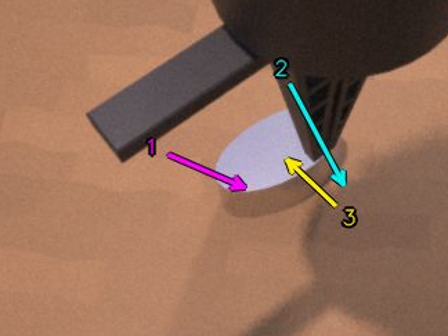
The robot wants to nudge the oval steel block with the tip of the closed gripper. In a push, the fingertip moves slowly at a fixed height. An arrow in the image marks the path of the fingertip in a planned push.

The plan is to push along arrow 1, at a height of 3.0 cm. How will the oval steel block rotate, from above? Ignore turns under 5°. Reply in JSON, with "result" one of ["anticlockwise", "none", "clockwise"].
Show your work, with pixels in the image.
The push goes from (169, 155) to (244, 187).
In the image, it goes mostly right.
The center of mass is at (280, 162). Projected to the push's height, it's at (279, 153).
The push's line passes below the center of mass.
Pushing right, below the center of mass, turns it counterclockwise.
Answer: {"result": "anticlockwise"}
